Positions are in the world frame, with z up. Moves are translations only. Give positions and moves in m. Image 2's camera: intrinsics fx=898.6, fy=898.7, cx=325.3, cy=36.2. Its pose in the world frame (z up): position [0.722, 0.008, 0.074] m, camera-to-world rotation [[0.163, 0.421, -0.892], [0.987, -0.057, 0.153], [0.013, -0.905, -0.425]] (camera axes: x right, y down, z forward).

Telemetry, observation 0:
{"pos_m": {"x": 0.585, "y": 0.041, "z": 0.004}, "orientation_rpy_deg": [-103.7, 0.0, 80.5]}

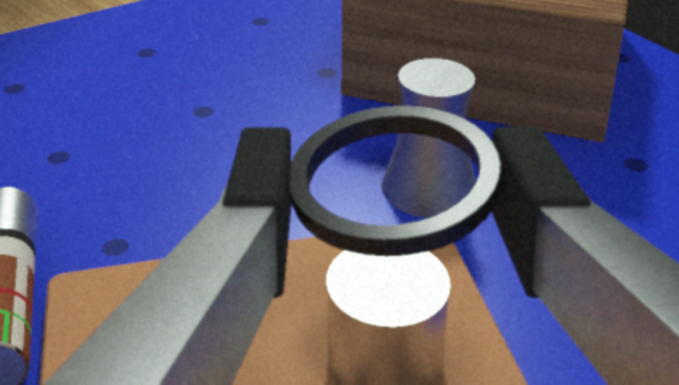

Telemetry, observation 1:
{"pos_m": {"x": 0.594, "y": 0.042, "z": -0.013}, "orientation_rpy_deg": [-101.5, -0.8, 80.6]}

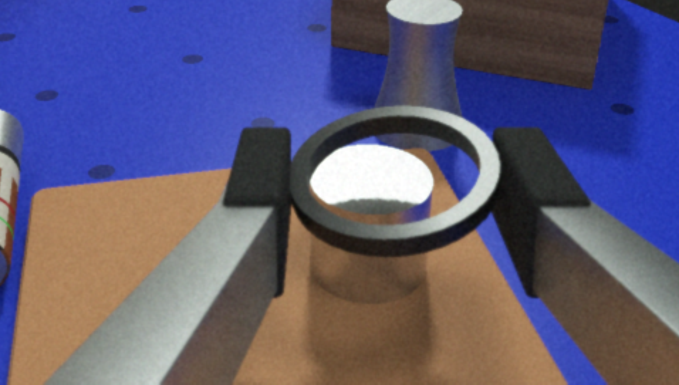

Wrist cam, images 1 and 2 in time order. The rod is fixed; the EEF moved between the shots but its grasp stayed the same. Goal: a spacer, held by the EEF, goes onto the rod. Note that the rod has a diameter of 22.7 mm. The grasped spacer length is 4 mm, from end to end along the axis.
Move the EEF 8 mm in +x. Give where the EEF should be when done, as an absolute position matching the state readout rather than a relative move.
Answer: {"x": 0.602, "y": 0.042, "z": -0.013}
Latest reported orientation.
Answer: [-101.5, -0.8, 80.6]
